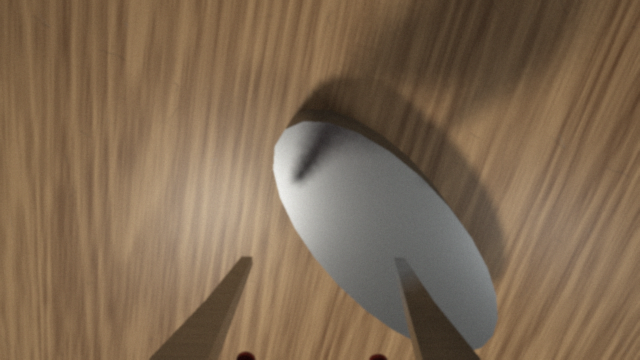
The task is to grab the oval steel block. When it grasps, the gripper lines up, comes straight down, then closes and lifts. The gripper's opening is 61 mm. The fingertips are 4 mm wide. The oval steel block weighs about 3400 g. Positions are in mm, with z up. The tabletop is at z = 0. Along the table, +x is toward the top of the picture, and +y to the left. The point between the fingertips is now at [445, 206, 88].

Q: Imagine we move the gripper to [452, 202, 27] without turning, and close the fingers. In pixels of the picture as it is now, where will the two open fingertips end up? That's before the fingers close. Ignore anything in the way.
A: [281, 196] and [388, 196]

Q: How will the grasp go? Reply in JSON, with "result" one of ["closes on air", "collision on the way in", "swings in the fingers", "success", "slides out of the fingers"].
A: {"result": "collision on the way in"}
